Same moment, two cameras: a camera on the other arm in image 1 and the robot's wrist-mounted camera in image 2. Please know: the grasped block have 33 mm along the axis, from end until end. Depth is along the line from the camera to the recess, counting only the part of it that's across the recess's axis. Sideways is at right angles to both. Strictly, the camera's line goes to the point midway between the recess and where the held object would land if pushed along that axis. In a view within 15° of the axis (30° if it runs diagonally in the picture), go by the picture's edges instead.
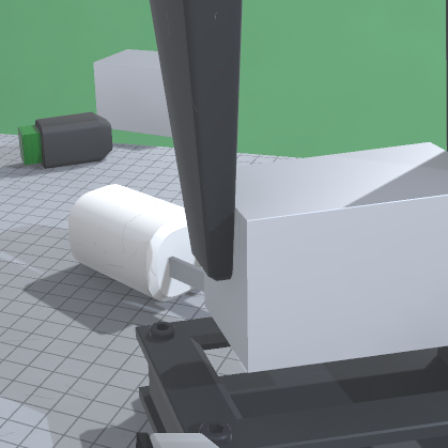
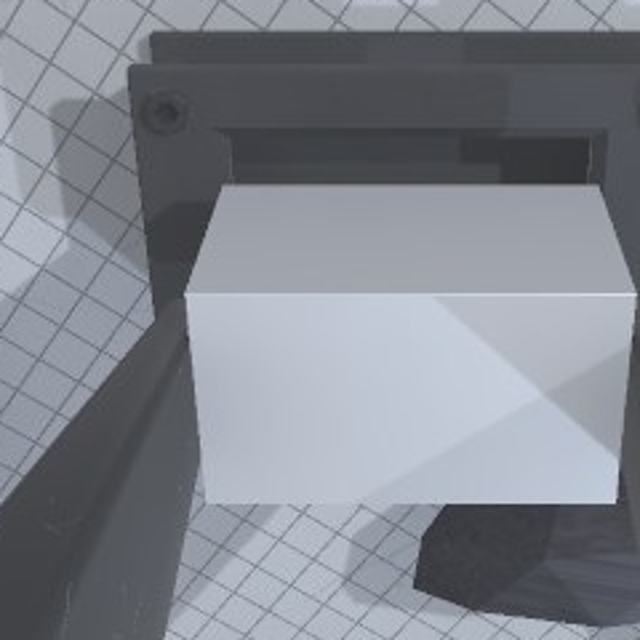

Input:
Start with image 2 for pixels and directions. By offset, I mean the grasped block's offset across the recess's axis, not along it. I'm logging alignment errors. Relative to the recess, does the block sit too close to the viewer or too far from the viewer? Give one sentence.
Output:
It sits too far from the viewer.
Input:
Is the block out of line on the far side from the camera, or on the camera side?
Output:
On the far side from the camera, 2 mm.
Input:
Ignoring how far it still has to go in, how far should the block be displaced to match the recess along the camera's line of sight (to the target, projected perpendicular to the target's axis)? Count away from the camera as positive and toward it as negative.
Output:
-2 mm
